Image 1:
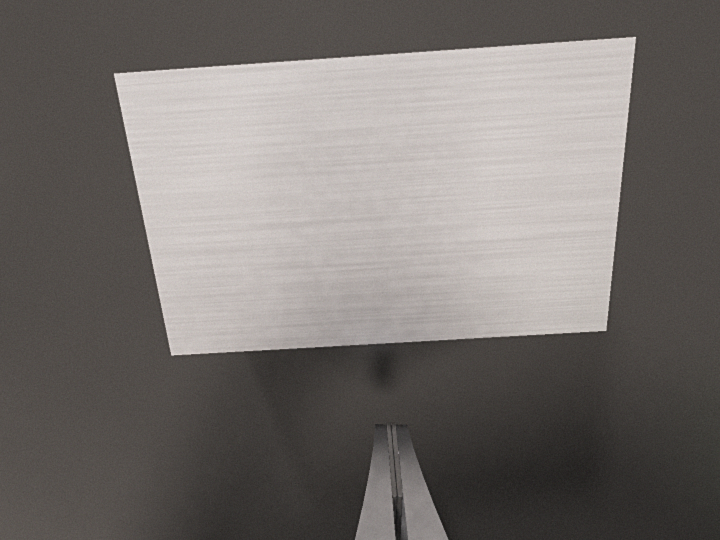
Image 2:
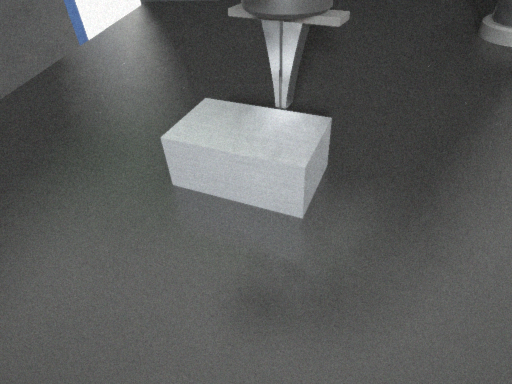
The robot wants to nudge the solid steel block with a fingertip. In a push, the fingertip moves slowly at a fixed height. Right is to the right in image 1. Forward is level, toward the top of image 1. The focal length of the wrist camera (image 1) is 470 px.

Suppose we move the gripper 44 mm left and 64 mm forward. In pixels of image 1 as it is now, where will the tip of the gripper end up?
[230, 240]

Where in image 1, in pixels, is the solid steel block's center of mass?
[376, 197]

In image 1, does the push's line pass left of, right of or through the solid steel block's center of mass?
Left of it

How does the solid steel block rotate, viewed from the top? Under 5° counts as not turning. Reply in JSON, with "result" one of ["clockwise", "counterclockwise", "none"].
{"result": "clockwise"}
